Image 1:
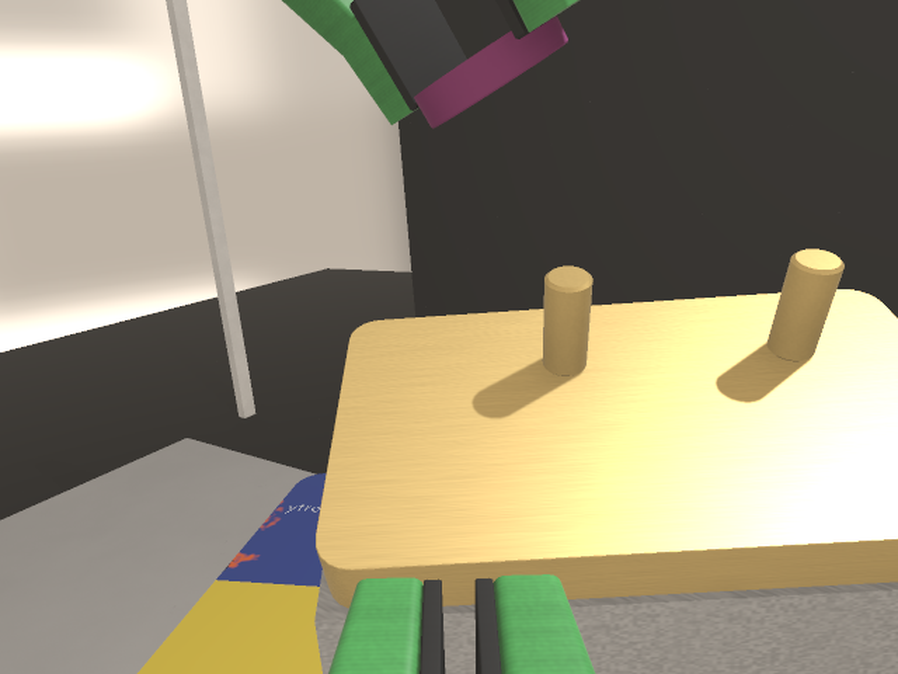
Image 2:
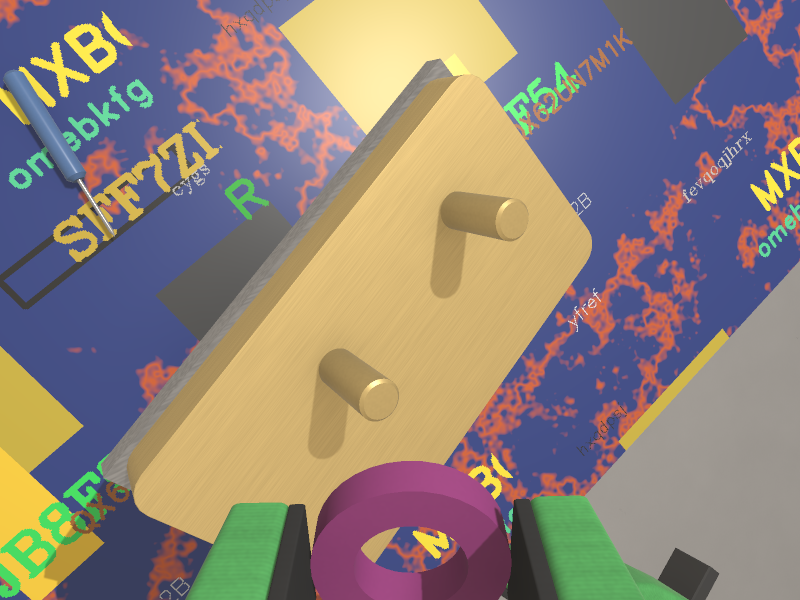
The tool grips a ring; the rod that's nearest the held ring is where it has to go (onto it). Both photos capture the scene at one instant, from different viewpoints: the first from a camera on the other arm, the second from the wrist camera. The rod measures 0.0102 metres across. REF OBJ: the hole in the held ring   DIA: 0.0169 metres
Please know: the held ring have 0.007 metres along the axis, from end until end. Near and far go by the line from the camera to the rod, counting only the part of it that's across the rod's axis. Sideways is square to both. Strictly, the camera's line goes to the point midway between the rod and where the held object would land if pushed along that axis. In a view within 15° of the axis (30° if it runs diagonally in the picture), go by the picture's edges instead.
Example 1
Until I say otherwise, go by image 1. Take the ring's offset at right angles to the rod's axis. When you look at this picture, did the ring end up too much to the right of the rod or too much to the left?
left

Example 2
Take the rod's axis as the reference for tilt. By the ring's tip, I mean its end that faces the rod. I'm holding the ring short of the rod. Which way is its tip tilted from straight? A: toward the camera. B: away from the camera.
A

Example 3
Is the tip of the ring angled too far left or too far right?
Too far right

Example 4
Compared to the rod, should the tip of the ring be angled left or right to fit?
Left.

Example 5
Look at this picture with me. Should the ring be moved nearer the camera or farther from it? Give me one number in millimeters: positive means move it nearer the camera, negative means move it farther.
+7 mm

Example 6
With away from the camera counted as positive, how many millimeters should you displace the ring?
-7 mm
